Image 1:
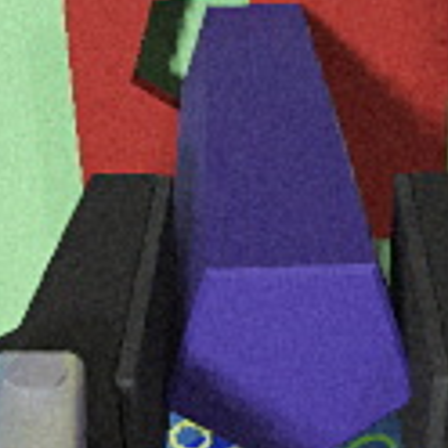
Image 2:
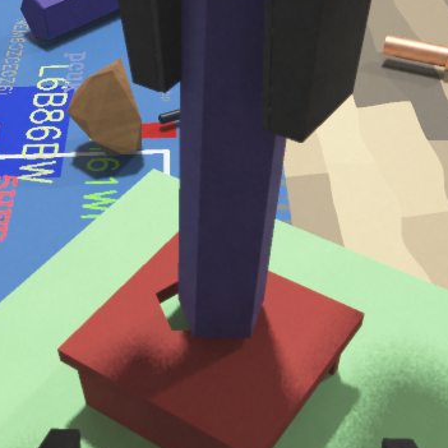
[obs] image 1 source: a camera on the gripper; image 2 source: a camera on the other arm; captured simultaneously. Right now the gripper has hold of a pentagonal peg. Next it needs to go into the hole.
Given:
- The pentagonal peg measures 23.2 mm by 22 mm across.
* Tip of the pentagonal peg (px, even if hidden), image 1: [254, 64]
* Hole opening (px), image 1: [203, 56]
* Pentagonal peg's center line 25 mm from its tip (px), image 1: [260, 118]
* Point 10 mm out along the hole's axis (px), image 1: [200, 78]
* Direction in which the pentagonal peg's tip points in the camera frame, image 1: [-0.06, -0.43, 0.90]
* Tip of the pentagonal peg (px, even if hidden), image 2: [221, 311]
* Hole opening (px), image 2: [198, 302]
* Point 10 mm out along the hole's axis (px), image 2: [197, 275]
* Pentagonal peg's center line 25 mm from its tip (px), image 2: [226, 240]
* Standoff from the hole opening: 1.8 mm
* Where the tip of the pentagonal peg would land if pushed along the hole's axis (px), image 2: [221, 316]
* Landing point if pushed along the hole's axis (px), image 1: [254, 60]

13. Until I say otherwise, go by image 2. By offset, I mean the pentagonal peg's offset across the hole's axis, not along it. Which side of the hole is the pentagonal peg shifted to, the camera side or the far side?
The camera side, 5.3 mm.

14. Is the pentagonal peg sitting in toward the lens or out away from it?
in

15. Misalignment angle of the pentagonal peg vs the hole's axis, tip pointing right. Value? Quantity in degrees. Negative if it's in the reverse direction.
-3

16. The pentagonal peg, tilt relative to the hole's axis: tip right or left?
Left

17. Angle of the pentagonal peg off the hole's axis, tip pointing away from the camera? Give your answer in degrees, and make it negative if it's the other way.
0

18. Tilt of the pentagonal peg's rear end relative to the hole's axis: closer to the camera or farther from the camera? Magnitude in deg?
0°

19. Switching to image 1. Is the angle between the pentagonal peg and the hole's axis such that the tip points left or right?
Left

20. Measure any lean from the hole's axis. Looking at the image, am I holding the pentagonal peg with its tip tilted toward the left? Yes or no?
Yes
